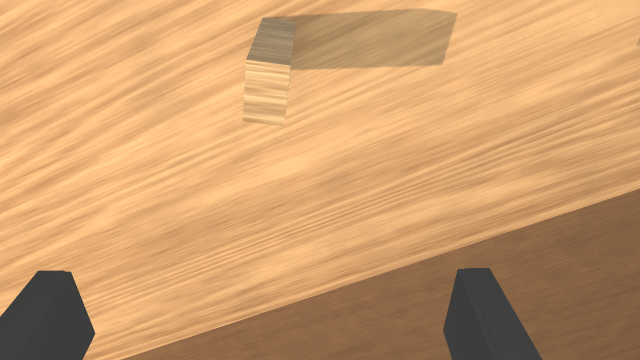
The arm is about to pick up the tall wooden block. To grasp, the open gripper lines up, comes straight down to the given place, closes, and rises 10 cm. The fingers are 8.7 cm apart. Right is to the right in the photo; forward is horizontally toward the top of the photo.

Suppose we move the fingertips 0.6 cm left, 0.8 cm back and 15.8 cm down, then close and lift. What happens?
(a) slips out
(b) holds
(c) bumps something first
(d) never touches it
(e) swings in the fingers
b

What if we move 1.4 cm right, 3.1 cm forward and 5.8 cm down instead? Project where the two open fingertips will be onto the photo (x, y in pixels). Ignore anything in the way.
(181, 88) and (459, 89)

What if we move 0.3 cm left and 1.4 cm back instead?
(86, 341) and (427, 338)

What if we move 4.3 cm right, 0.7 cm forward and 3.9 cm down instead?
(275, 185) and (557, 185)

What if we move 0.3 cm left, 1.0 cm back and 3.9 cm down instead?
(134, 231) and (403, 230)

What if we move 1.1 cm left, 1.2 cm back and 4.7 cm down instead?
(121, 223) and (376, 222)
